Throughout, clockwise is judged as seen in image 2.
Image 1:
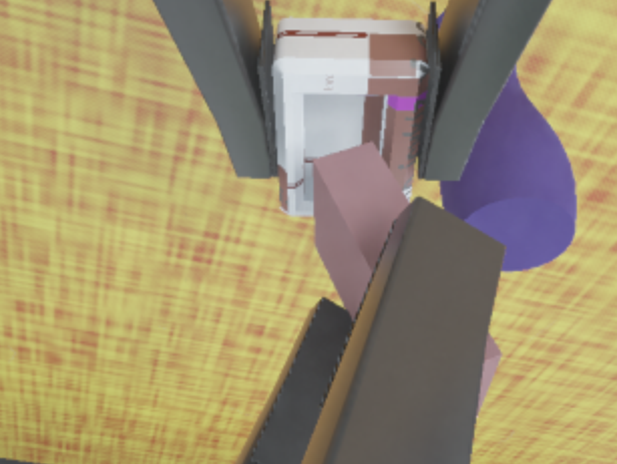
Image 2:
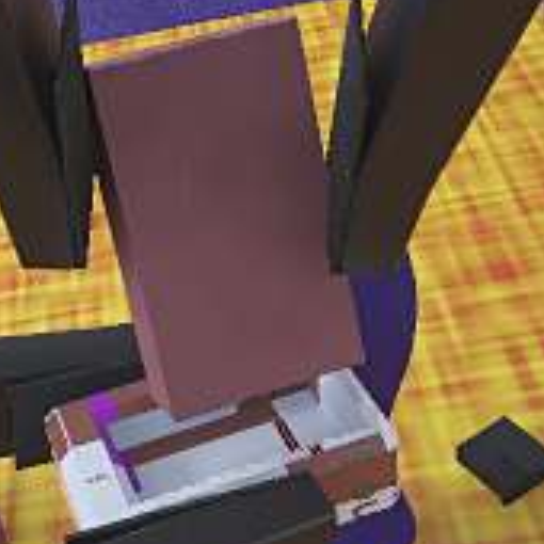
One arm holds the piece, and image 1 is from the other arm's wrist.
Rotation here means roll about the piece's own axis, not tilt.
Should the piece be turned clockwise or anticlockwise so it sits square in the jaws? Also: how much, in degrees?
18 deg clockwise
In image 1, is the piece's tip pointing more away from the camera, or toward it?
away
